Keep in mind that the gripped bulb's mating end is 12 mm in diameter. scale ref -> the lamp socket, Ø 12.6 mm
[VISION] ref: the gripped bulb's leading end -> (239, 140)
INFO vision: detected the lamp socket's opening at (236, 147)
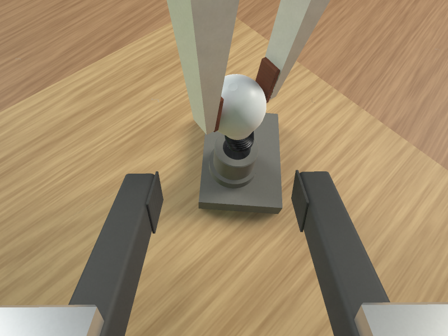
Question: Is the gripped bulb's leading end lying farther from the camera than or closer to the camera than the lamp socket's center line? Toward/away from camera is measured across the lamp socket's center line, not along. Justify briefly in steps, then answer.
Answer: Leading end at (239, 140), lamp socket at (236, 147)
Gap along the axis ≈ 7.0 mm
Pushed straight in, it lands at (238, 149)
Its miss has a component of 1.6 px closer to the camera
Scale that way ≈ 1.92 px/mm
Offset = 1.6 / 1.92 = 0.8 mm
Answer: Closer

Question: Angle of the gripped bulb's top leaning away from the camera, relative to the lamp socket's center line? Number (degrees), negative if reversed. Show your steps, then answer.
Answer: Leading end at (239, 140)
30 mm back along its center line: (234, 97)
If it were straight, that would be at (251, 91)
The difference has a component of 8.4 px closer to the camera
At about 2.33 px/mm, that's 8.4 / 2.33 = 3.6 mm
Its top leans asin(3.6 / 30) = 7° that way, so its leading end points farther from the camera
Answer: -7

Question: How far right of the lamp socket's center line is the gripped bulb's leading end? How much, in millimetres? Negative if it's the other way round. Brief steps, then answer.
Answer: Leading end at (239, 140), lamp socket at (236, 147)
Gap along the axis ≈ 7.0 mm
Pushed straight in, it lands at (238, 149)
Its miss has a component of 1.5 px right
Scale that way ≈ 2.26 px/mm
Offset = 1.5 / 2.26 = 0.7 mm
Answer: 0.7

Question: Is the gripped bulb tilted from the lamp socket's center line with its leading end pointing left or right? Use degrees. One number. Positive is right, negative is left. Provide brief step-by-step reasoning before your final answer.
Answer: Leading end at (239, 140)
30 mm back along its center line: (234, 97)
If it were straight, that would be at (251, 91)
The difference has a component of 14.8 px left
At about 3.04 px/mm, that's 14.8 / 3.04 = 4.9 mm
Its top leans asin(4.9 / 30) = 9° that way, so its leading end points right
Answer: 9

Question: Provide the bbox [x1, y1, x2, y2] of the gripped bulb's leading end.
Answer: [226, 128, 253, 153]

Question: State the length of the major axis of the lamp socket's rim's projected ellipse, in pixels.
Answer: 28

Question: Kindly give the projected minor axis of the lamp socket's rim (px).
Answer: 24

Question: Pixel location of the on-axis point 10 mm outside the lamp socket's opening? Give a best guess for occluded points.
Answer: (239, 134)

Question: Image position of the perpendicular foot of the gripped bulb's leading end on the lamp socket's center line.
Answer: (238, 138)
